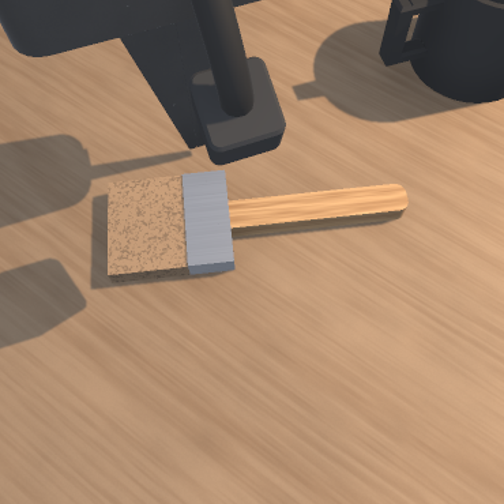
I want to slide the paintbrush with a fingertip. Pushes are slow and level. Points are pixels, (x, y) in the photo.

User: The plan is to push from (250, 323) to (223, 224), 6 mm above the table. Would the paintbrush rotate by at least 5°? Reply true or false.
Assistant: false
